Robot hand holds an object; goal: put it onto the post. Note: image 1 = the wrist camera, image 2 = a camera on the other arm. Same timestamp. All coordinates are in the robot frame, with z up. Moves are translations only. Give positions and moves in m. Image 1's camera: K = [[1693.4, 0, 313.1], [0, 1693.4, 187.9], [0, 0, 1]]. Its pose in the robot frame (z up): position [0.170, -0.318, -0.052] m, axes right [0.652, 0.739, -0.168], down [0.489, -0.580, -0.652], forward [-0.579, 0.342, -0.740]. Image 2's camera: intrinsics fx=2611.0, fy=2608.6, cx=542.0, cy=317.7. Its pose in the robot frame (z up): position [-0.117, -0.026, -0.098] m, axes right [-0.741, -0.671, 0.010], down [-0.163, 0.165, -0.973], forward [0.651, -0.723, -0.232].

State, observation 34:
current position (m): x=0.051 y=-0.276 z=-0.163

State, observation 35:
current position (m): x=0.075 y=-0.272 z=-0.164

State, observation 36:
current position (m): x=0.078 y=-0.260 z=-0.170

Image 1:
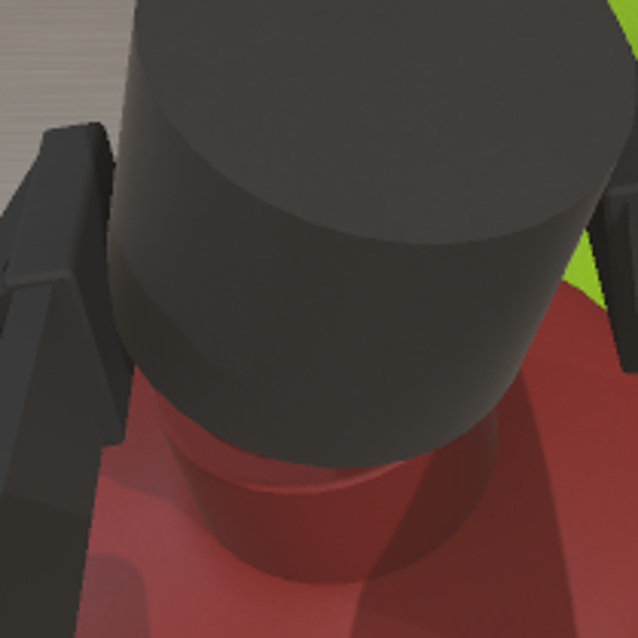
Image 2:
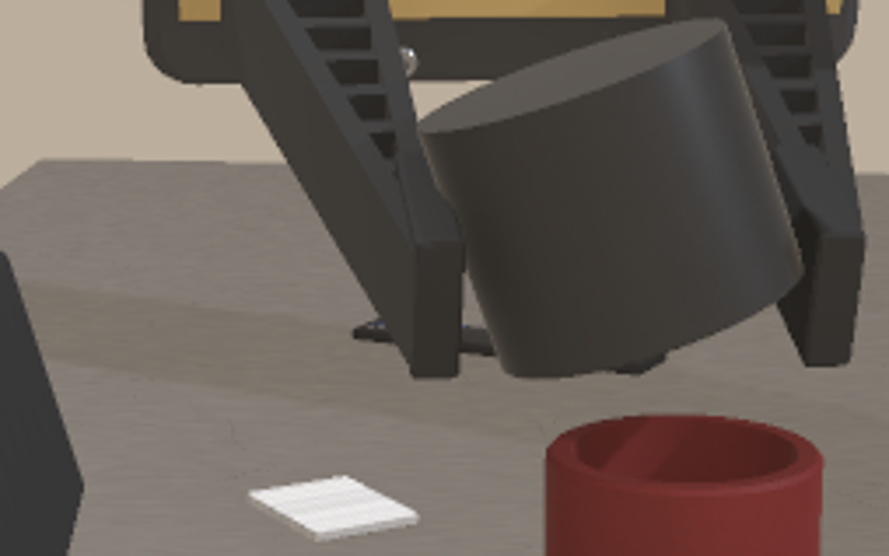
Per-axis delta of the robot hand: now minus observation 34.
x=0.027 y=0.016 z=-0.007
